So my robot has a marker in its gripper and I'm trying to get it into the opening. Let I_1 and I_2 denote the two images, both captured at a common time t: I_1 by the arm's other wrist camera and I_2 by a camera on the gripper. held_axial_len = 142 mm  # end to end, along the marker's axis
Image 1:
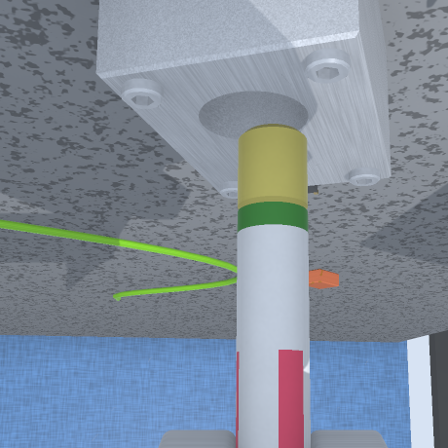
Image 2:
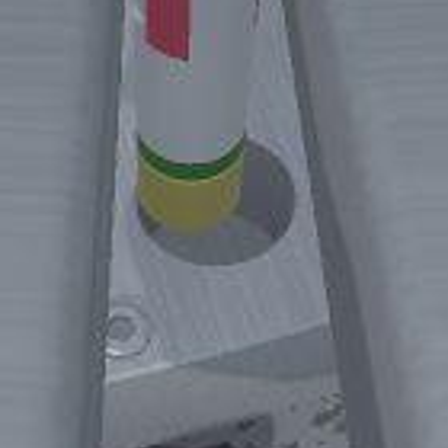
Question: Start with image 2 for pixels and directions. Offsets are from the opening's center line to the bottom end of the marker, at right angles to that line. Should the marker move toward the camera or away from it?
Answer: away
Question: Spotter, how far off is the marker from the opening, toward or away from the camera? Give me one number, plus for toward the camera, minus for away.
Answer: +1.6 mm
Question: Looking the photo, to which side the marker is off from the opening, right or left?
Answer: Left
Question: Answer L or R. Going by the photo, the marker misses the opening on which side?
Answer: L
